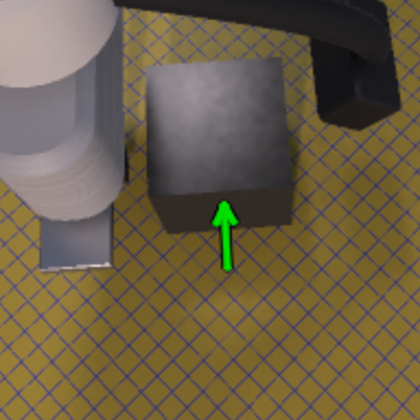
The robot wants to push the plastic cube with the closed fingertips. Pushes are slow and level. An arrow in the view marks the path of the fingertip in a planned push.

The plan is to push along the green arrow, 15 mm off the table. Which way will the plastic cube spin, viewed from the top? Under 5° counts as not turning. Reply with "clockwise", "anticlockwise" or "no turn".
no turn
